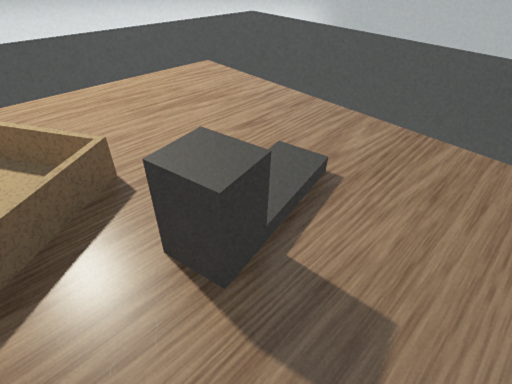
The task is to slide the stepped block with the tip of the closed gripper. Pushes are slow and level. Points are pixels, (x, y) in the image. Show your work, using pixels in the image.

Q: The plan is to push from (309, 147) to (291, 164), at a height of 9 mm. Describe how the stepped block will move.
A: Center of mass: (237, 196)
The line of the push goes through the center of mass.
That leaves almost no lever to turn it.
Answer: It slides along with almost no turn.
